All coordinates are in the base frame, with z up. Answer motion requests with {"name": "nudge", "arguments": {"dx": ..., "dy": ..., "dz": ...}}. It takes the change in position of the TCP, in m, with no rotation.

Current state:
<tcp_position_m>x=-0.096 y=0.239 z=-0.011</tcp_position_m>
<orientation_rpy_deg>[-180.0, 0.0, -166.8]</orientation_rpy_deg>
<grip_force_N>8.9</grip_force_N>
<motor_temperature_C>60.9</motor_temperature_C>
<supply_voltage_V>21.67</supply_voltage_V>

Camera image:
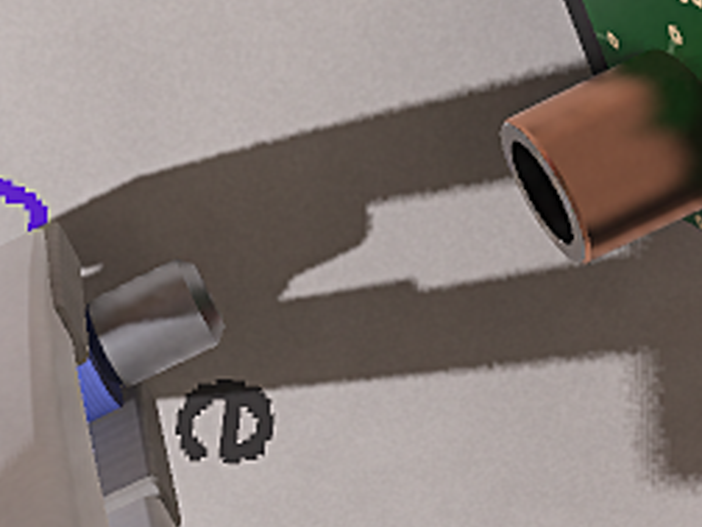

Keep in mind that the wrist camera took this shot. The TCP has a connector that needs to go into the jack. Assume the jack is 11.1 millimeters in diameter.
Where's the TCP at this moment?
x=-0.096 y=0.239 z=-0.011
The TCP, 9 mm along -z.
{"name": "nudge", "arguments": {"dx": 0.000, "dy": 0.000, "dz": -0.009}}
